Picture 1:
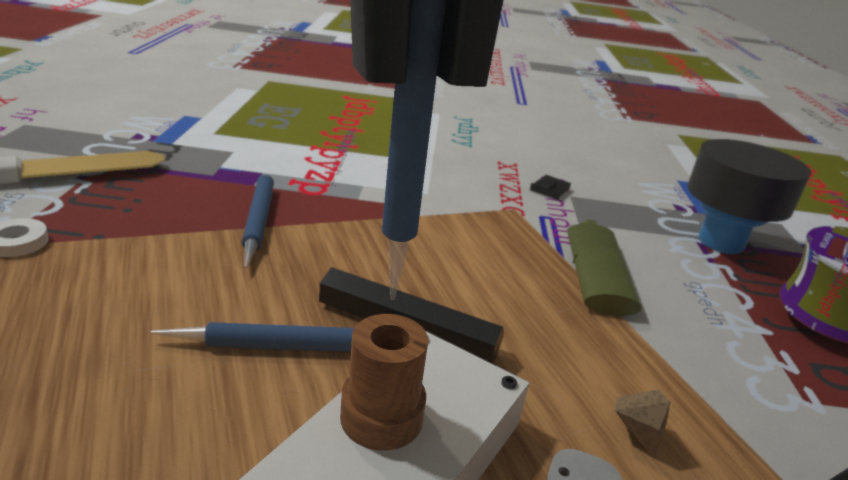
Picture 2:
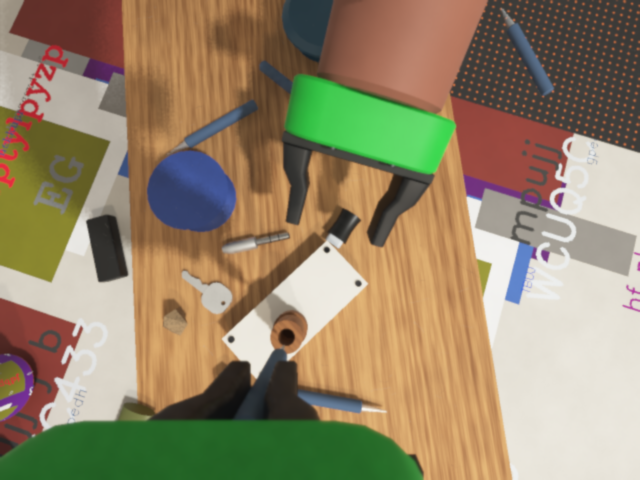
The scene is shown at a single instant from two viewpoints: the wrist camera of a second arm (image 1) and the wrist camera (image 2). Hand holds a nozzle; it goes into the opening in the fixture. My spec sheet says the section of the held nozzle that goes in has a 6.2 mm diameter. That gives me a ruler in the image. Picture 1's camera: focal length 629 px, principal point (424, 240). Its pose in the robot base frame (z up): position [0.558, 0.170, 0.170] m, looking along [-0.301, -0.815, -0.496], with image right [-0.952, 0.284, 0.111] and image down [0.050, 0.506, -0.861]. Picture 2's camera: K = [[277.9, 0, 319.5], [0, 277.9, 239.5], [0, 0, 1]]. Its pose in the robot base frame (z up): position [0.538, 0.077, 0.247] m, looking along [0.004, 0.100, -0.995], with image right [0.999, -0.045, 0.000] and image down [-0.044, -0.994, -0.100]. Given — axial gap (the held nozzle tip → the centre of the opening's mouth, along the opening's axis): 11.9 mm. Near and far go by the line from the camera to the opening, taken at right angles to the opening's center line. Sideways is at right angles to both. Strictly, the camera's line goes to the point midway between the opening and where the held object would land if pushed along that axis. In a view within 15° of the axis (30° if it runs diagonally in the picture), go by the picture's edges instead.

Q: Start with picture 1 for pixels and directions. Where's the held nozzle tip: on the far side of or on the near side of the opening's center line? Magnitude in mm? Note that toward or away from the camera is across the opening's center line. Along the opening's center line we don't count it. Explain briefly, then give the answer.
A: Picture 1: tip at (392, 298), opening at (390, 337)
Picture 2: tip at (283, 346), opening at (286, 337)
Let g be the gap along the axis, d the offset away from picture 1's camera, and s the offset to the right in picture 1
s ≈ -0.6 mm
In picture 1 it looks 10.9 mm out along the axis: 0.78 g + 0.63 d = 10.9
In picture 2 it looks 5.4 mm out along the axis: 0.26 g + 0.95 d + 0.18 s = 5.4
Solving: g = 11.9 mm, d = 2.5 mm
So: Far side, 2.5 mm
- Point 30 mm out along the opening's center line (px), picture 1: (399, 249)
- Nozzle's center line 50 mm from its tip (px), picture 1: (409, 134)
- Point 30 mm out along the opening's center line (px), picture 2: (280, 350)
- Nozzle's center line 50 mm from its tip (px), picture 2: (269, 376)
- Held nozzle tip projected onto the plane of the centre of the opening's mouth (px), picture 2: (286, 341)
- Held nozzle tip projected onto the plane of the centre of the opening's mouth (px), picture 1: (389, 331)
